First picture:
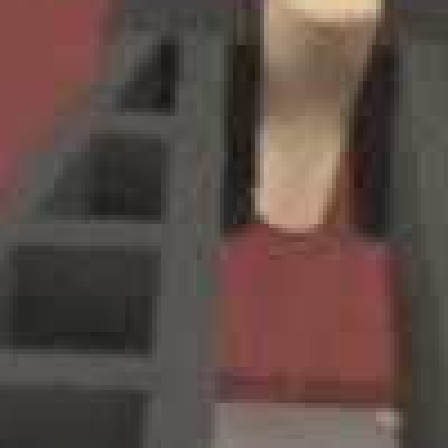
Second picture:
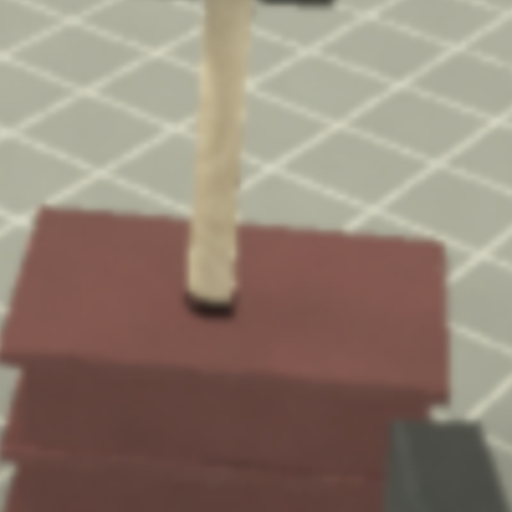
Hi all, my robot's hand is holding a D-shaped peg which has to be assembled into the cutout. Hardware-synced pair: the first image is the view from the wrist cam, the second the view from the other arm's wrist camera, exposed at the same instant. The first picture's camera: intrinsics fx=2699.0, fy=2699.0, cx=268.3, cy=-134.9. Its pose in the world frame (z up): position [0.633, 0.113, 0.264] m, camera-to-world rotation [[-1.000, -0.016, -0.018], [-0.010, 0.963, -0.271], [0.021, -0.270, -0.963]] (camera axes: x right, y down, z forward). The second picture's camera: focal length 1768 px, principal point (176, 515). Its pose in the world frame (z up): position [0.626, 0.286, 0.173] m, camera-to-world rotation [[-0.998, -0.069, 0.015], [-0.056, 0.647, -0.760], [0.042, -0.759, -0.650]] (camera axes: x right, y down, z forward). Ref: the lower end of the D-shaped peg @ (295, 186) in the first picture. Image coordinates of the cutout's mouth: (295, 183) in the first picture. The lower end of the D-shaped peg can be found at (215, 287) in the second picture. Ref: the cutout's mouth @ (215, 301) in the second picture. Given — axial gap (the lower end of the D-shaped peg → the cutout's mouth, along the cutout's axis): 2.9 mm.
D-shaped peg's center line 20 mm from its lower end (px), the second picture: (224, 160)
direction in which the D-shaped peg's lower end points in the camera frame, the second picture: [-0.04, 0.76, 0.65]
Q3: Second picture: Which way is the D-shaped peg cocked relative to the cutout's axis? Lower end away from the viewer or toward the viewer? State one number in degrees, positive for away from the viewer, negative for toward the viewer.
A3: 0
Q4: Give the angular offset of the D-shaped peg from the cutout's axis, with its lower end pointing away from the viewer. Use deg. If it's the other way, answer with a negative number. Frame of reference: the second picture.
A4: 0
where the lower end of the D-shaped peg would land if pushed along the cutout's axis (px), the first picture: (294, 192)
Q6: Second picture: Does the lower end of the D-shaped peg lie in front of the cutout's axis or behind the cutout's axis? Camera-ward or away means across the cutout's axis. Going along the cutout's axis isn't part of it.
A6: in front
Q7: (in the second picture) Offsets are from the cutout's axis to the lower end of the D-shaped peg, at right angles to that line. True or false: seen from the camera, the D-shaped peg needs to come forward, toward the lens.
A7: False
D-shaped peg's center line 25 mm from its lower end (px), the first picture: (305, 135)
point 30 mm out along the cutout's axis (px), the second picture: (228, 108)
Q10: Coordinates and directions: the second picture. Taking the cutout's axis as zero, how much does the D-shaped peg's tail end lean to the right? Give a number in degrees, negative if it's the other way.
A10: 0
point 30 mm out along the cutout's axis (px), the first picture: (307, 121)
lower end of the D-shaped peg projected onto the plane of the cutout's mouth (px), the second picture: (214, 304)
